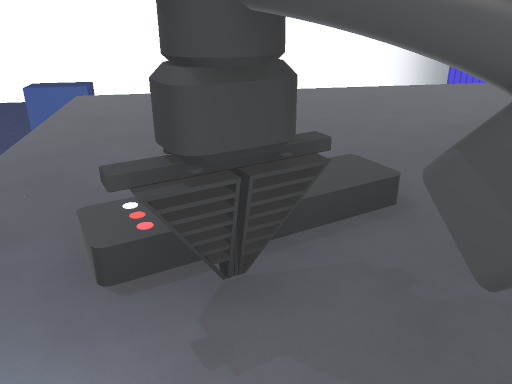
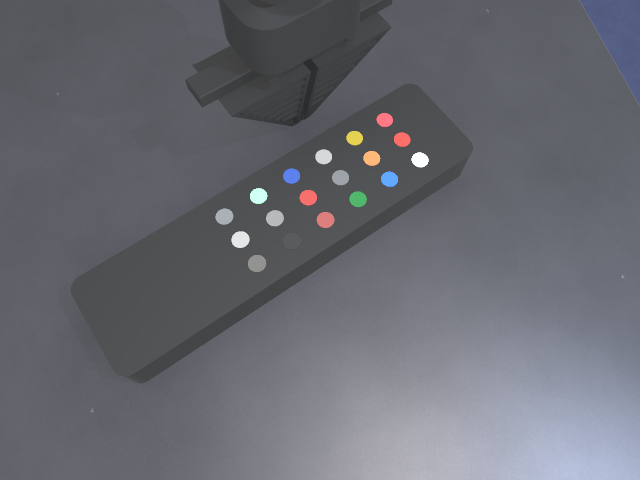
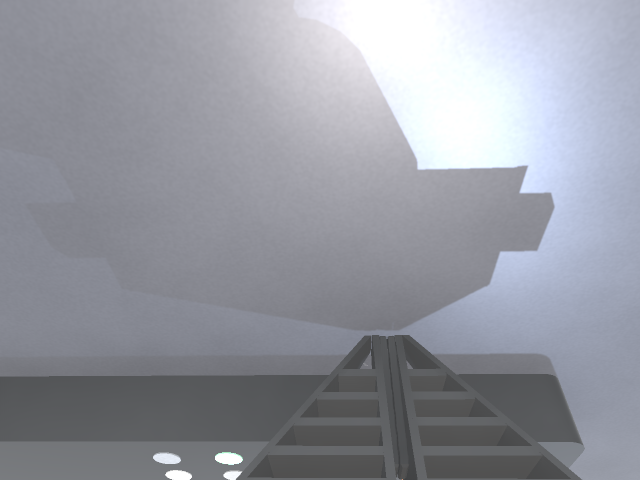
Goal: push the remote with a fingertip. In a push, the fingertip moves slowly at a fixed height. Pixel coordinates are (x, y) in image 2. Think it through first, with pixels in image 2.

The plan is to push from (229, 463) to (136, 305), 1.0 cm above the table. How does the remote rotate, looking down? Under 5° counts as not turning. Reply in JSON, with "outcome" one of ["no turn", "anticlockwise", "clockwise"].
Center of mass: (284, 222)
Looking along the push, its line passes 6.6 cm left of the center of mass.
Pushing on the left turns it clockwise.
Answer: {"outcome": "clockwise"}
